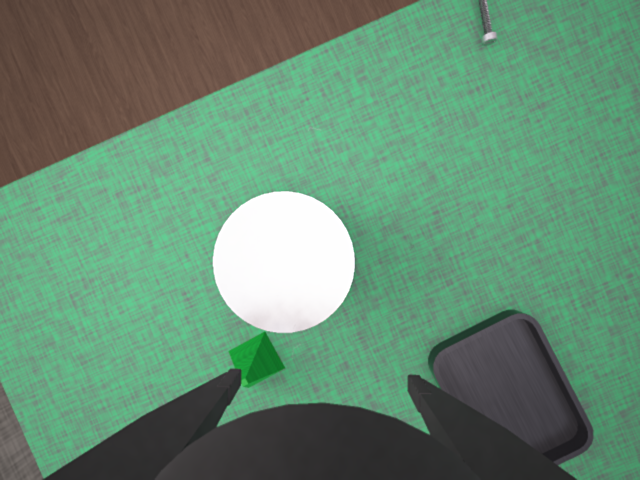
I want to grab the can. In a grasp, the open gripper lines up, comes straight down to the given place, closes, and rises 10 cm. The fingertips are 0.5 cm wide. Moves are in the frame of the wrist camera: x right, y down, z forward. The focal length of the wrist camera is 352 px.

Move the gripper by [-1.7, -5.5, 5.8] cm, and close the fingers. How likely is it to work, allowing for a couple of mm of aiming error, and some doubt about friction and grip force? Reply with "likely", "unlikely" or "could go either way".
could go either way

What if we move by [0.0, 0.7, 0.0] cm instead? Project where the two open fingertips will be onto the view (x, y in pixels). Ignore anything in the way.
[241, 392] and [407, 398]

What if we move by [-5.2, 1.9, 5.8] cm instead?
[179, 372] and [301, 376]
